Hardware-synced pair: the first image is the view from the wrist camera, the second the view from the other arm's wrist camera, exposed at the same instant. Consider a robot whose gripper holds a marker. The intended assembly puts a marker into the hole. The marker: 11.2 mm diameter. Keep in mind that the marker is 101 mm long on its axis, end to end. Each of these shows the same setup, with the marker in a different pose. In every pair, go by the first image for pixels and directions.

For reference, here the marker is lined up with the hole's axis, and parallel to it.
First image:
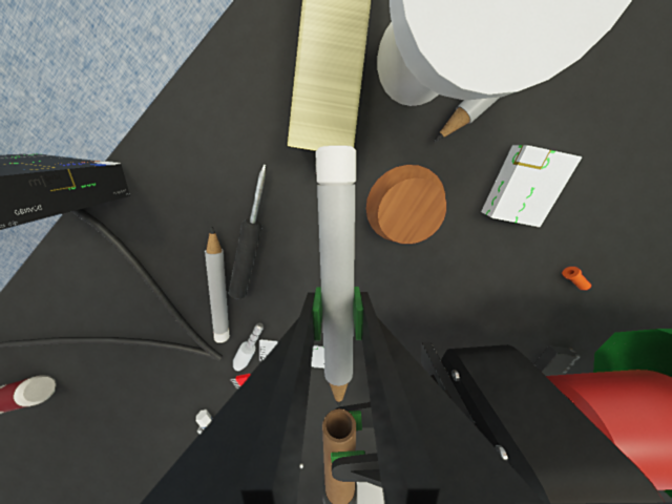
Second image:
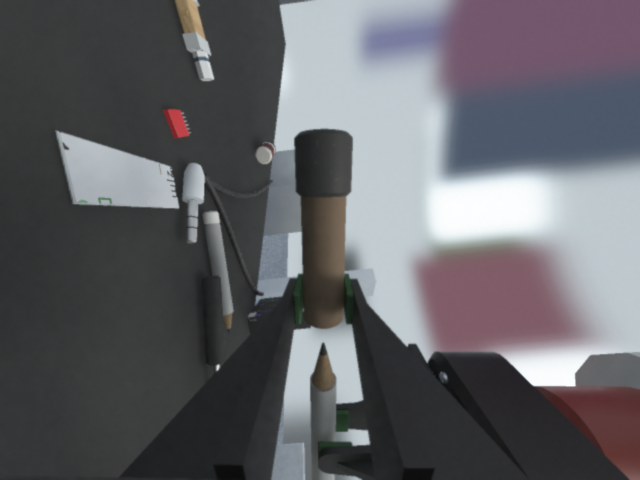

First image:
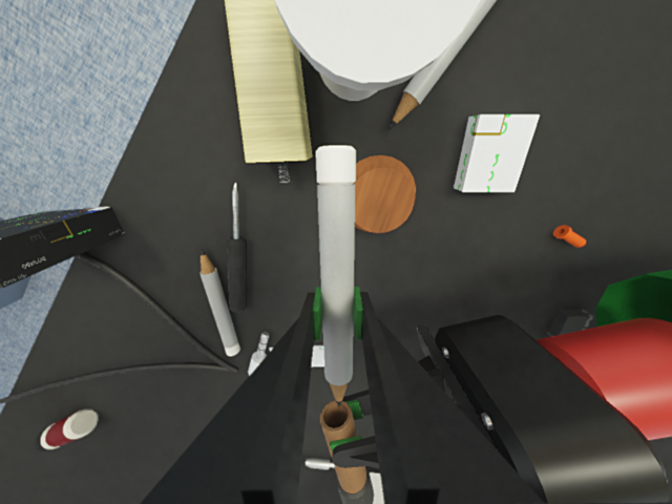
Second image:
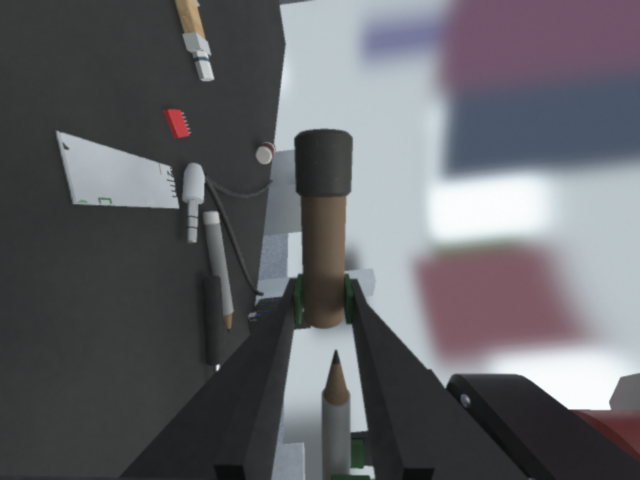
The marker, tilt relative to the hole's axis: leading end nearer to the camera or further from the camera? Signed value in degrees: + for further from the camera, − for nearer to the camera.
3.0
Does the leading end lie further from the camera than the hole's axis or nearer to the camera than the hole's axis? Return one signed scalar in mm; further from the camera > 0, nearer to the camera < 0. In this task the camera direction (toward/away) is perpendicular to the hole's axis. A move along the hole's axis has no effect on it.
-5.6
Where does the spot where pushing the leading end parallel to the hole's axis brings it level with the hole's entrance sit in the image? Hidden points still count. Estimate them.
(344, 424)
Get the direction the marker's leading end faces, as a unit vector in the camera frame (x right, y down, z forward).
[0.01, 0.94, 0.33]

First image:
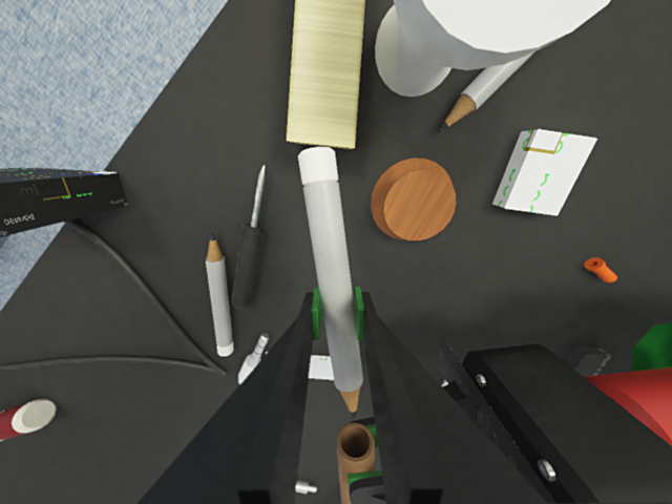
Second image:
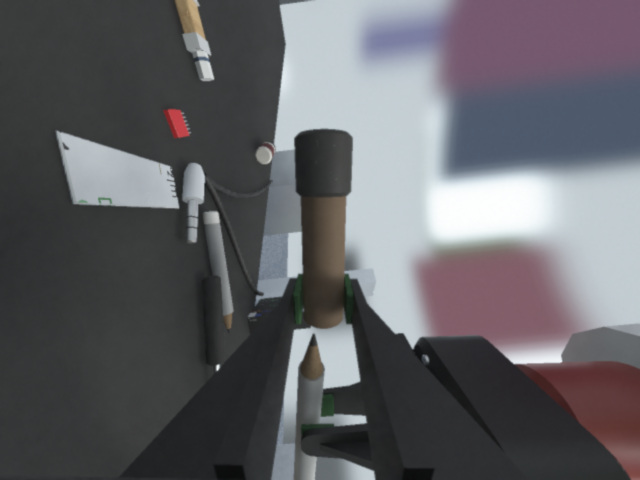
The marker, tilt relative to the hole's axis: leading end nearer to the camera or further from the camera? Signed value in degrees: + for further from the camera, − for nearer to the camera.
-3.8
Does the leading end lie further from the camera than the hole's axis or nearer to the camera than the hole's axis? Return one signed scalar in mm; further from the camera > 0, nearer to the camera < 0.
3.7
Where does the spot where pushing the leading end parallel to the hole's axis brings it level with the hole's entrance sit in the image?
(354, 431)
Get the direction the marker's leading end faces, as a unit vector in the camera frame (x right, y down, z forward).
[0.13, 0.97, 0.22]

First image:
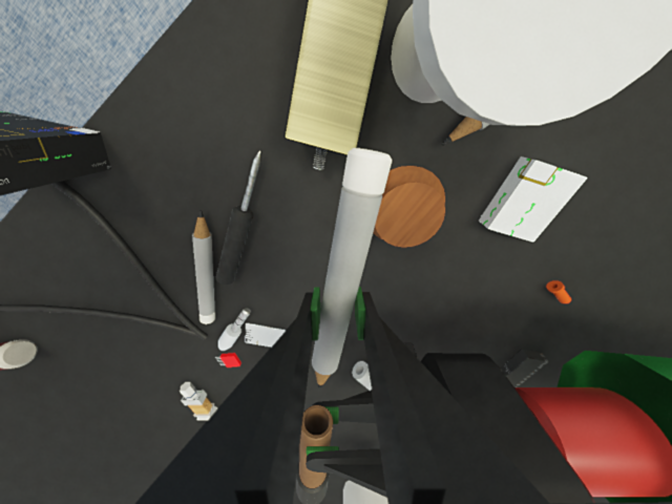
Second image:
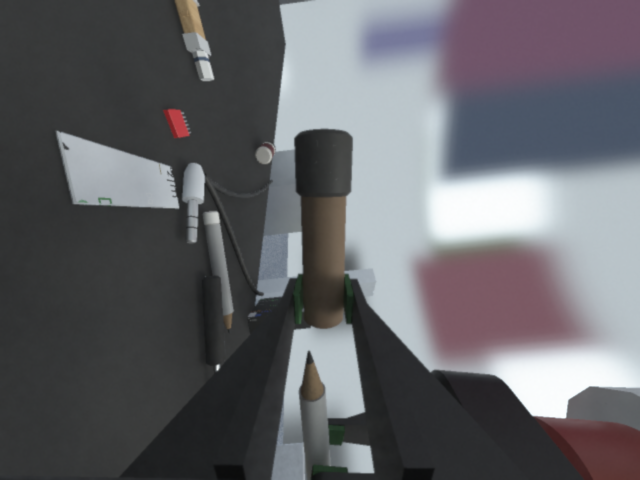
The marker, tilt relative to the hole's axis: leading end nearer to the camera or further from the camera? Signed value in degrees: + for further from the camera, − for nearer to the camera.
3.5
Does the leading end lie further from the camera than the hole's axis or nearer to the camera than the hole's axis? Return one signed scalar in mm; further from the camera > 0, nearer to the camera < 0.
5.8
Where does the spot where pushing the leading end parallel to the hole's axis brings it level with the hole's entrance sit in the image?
(317, 408)
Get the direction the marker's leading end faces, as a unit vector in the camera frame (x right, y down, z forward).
[-0.16, 0.86, 0.48]

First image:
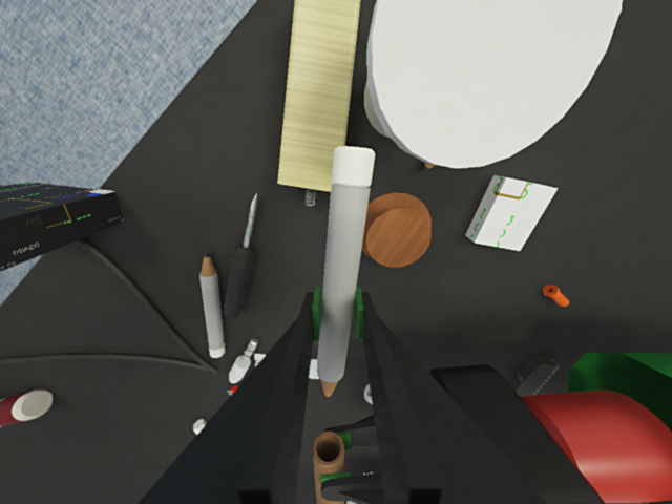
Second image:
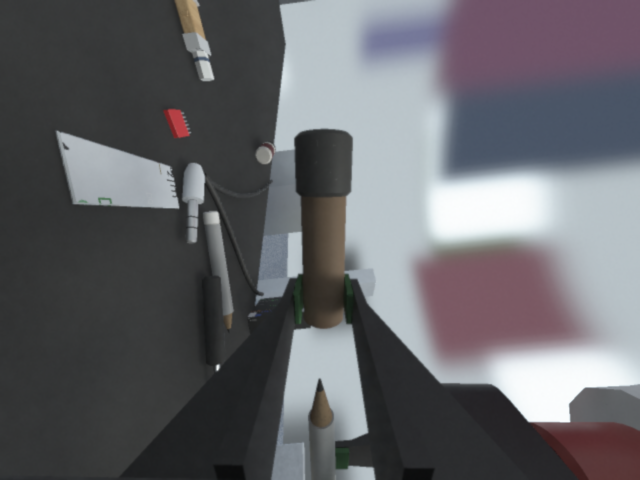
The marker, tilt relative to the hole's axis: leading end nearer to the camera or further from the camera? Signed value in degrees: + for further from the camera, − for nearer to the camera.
2.2
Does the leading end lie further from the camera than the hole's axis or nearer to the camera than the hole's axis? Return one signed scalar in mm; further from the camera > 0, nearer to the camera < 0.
1.5
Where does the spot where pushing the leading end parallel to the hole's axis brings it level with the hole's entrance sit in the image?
(328, 443)
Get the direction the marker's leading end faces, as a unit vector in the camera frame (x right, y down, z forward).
[-0.09, 0.92, 0.38]

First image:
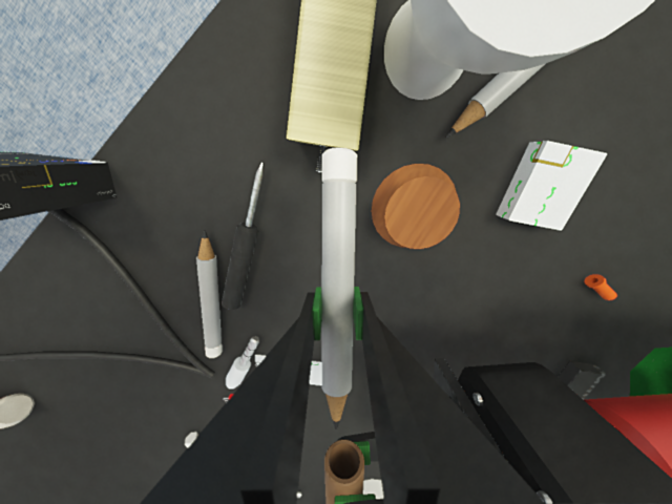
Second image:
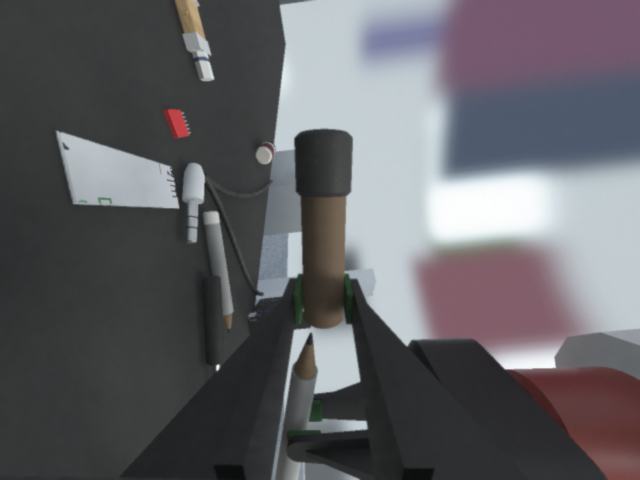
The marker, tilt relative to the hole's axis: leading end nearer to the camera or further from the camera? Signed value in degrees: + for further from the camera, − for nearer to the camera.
-9.1
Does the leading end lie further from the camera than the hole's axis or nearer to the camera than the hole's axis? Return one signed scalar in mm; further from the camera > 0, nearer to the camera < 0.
4.9
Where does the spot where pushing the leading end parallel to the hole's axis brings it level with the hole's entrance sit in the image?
(336, 445)
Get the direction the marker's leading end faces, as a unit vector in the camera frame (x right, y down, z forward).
[-0.01, 0.99, 0.14]
